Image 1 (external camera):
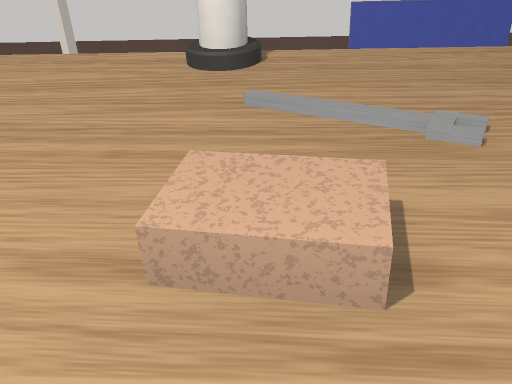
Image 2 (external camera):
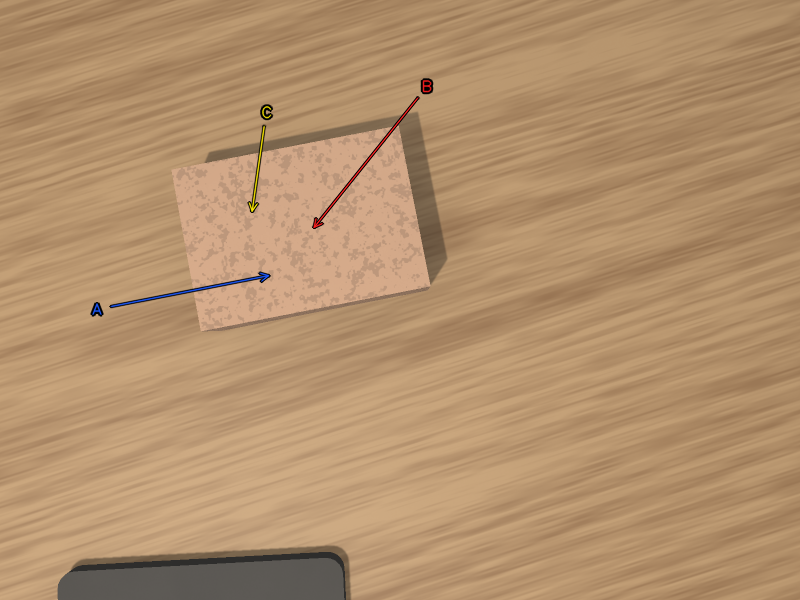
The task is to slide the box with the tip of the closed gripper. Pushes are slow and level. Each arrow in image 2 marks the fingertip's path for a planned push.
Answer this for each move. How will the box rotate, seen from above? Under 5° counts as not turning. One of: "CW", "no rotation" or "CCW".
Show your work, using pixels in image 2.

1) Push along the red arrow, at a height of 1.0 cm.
Center of mass: (305, 233)
Path: (417, 97) to (314, 227)
The line of the push goes through the center of mass.
The fingertip meets that side 49° from head-on, so it slides along it, and the force ends up left of the center of mass.
That turns it clockwise.
Answer: CW
